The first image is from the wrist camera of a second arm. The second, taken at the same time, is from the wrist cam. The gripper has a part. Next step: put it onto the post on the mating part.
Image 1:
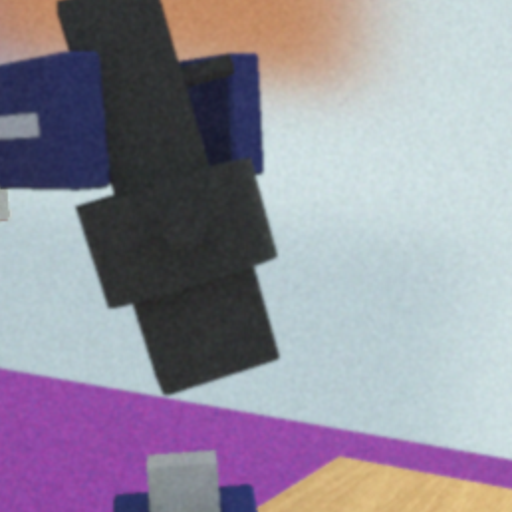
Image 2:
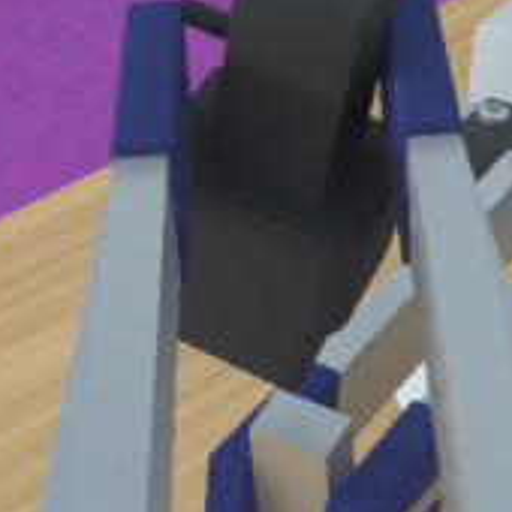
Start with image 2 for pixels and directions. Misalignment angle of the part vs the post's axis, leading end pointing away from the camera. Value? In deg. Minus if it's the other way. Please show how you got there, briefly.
If it were straight, the part would be seen about 45° from end-on
It's seen about 39° from end-on
Its tail end leans 45 - 39 = 6° nearer to the camera, so its leading end points further from the camera
Answer: +6
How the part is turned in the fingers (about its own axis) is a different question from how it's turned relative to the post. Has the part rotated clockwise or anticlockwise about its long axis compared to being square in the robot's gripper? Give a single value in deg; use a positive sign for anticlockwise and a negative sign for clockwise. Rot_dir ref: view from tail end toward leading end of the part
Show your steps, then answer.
Across its leading end, its midline runs from (184, 289) to (320, 352)
Square in the fingers, that would run from (175, 317) to (326, 323)
So it's rolled about 28° clockwise
Answer: -28
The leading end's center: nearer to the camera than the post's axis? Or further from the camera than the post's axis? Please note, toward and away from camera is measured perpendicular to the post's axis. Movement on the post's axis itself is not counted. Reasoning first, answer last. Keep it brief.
Image 2: leading end at (251, 320), post at (300, 422)
Image 1: leading end at (216, 369), post at (181, 459)
Let g be the gap along the axis, d the offset away from image 2's camera, and s the offset to the right in image 2
s ≈ -4.8 mm
In image 2 it looks 11.9 mm out along the axis: 0.66 g + 0.75 d + 0.01 s = 11.9
In image 1 it looks 13.1 mm out along the axis: 0.96 g - 0.24 d - 0.17 s = 13.1
Solving: g = 13.8 mm, d = 3.8 mm
Answer: Further
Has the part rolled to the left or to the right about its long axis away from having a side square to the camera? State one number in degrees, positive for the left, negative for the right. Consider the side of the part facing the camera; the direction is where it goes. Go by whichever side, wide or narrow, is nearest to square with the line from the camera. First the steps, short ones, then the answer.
Across its leading end, its midline runs from (184, 289) to (320, 352)
Square to the camera, that would run from (176, 306) to (326, 334)
So it's rolled about 17° to the left
Answer: +17
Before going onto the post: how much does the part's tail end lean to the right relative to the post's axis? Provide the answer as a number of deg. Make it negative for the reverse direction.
+11
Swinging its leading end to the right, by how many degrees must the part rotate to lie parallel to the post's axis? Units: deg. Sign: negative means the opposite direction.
+11
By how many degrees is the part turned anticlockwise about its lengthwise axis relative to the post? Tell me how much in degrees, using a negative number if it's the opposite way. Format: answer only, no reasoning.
+6
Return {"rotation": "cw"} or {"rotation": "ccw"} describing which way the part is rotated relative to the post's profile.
{"rotation": "ccw"}
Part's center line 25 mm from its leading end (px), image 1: (167, 207)
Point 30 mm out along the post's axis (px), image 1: (168, 263)
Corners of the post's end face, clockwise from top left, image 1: (147, 455), (214, 450), (217, 462), (147, 468)
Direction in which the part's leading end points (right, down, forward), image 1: [0.27, 0.93, 0.25]
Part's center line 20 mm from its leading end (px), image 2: (275, 204)
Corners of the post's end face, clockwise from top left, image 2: (277, 388), (352, 418), (325, 459), (249, 427)
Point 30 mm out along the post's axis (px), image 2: (286, 234)
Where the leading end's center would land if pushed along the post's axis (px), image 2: (259, 403)
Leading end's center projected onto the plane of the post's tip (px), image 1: (221, 456)
